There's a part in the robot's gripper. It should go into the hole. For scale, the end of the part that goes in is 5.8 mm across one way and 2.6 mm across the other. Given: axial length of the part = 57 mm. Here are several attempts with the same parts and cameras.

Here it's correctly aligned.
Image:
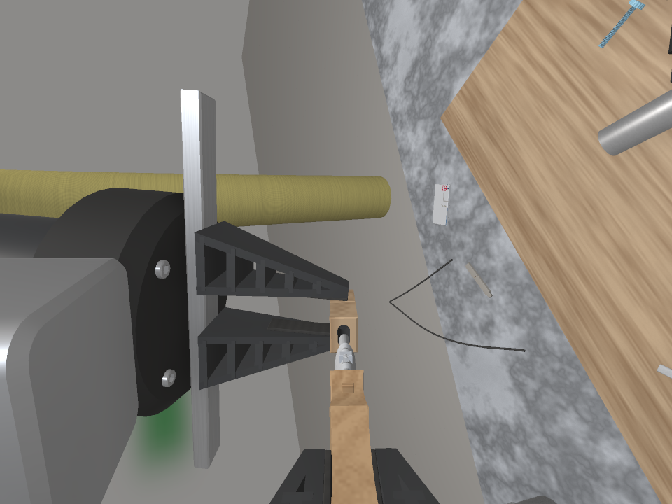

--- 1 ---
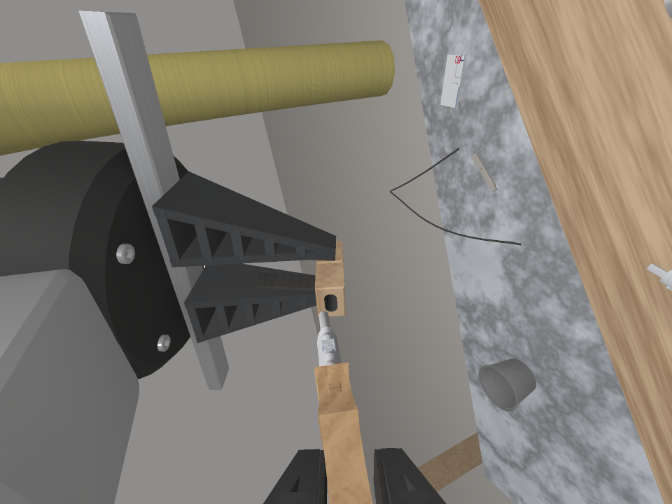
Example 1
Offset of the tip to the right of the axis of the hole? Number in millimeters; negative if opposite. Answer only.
-2

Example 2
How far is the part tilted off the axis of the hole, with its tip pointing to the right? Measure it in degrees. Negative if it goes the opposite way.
-6

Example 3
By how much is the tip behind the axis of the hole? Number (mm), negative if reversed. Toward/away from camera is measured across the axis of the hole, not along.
0

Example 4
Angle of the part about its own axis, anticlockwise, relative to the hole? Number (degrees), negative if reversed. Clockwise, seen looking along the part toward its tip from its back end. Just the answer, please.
0

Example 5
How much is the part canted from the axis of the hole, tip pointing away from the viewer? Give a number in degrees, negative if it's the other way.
+9

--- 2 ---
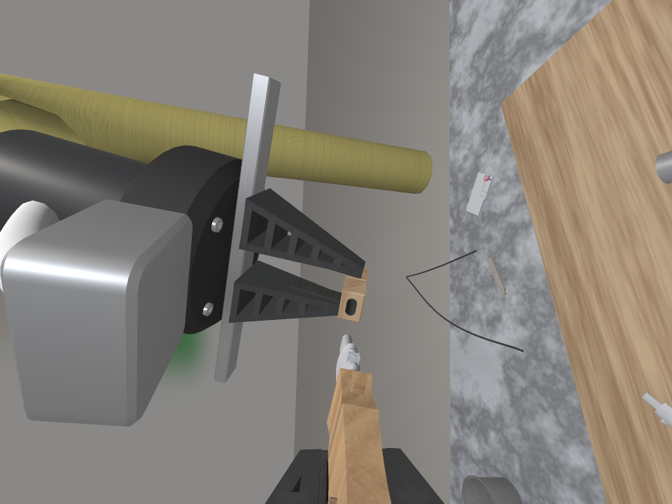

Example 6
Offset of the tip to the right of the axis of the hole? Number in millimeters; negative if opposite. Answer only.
0

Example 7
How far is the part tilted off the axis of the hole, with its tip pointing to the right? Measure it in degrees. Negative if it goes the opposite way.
-7

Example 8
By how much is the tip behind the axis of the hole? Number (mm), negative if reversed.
-3

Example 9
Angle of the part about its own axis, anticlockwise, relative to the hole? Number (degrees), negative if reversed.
-3

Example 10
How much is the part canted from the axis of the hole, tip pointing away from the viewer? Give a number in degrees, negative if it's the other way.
+8

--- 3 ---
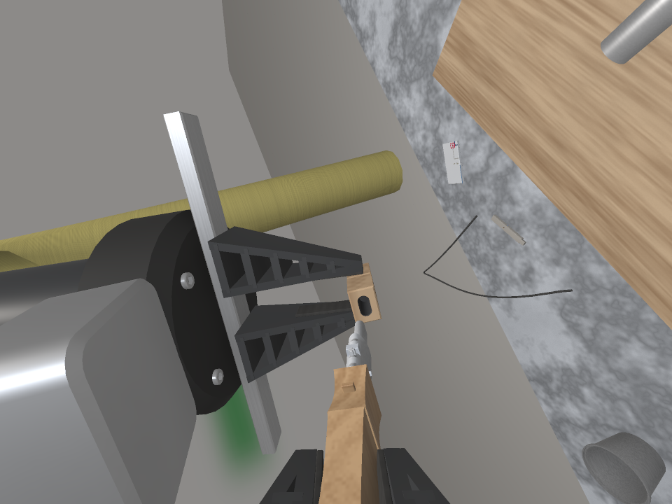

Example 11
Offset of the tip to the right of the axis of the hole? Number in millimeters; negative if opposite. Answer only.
-2

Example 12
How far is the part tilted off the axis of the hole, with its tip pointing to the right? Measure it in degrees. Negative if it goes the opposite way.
+5

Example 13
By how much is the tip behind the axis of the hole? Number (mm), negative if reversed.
+1

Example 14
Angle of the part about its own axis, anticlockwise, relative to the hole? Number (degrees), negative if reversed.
0

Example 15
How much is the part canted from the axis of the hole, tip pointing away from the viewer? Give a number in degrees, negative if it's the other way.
-5

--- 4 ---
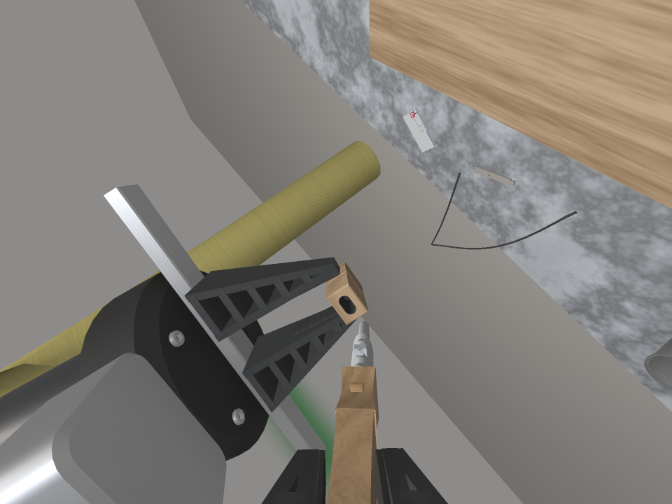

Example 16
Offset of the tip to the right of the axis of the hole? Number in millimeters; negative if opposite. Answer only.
+4

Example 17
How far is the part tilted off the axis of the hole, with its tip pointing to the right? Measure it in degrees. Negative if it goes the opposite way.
+9

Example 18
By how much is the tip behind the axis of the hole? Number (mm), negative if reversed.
+2

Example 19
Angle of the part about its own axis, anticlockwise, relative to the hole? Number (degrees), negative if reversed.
-29

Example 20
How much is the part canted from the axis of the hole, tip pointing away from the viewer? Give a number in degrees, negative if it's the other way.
-4

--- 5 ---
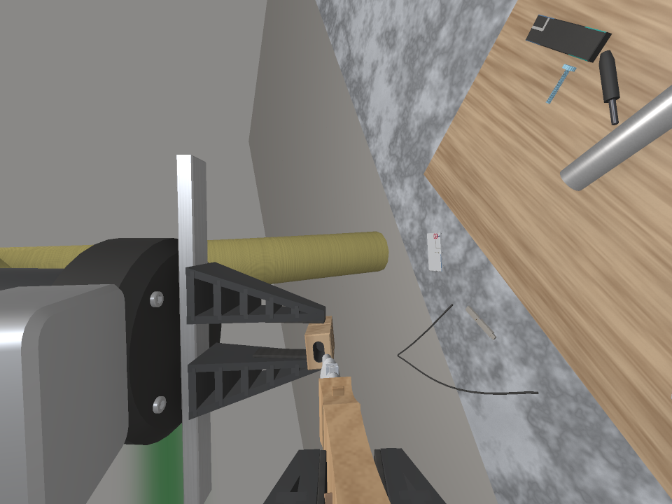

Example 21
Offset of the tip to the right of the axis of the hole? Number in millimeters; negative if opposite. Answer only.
+3

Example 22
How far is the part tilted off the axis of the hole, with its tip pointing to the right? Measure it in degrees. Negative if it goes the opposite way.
-7

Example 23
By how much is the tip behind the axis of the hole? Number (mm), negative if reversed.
-1

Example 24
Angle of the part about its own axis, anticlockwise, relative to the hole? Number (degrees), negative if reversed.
-4

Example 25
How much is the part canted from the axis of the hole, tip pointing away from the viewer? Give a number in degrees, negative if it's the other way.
-1

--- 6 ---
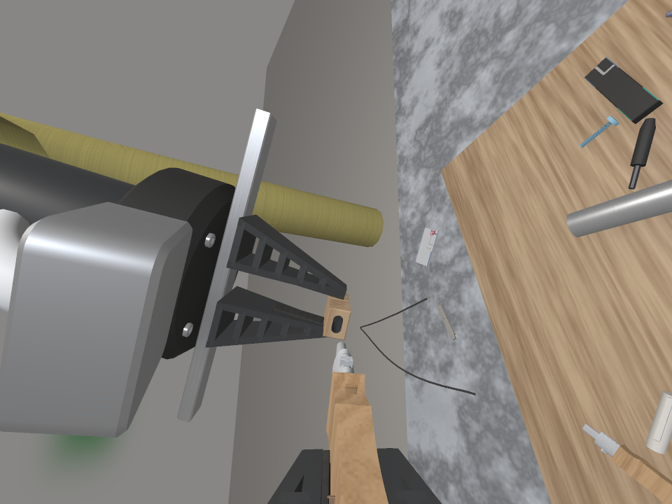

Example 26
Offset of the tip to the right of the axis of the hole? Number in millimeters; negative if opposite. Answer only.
+1

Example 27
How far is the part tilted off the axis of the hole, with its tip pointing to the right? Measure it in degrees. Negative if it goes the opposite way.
-1

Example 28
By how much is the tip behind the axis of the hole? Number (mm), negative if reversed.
-3

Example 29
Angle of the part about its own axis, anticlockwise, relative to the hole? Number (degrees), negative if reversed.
+6

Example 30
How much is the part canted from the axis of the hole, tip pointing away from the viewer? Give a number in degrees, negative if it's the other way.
0

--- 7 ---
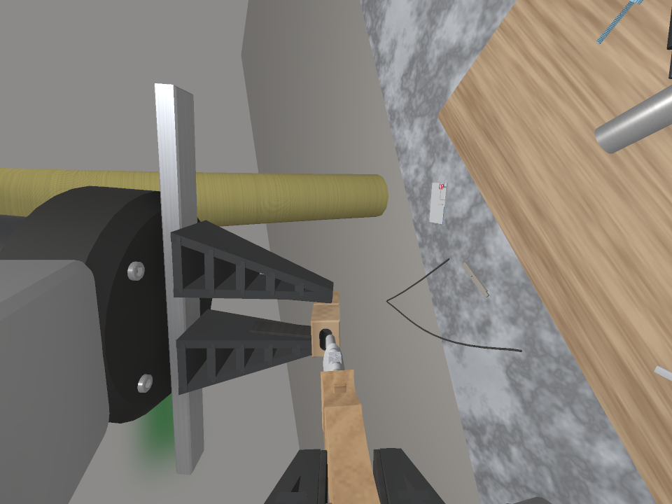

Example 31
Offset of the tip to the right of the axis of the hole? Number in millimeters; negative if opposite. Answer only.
+1

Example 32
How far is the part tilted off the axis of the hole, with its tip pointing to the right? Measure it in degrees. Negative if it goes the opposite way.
-5

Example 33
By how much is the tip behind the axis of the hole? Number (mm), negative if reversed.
+1

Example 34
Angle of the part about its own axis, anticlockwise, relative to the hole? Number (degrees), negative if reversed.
0

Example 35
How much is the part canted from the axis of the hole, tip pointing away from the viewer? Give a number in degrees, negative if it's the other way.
+1
